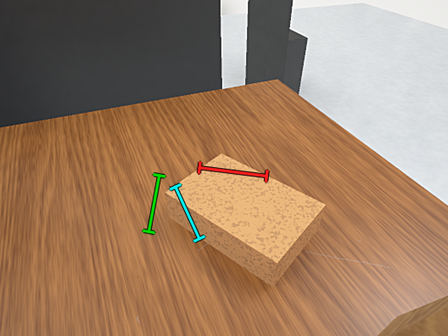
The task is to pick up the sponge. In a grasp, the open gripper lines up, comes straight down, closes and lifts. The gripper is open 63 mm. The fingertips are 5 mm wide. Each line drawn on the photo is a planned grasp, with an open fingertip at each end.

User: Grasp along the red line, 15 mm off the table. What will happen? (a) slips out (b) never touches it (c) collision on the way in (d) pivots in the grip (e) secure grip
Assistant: a
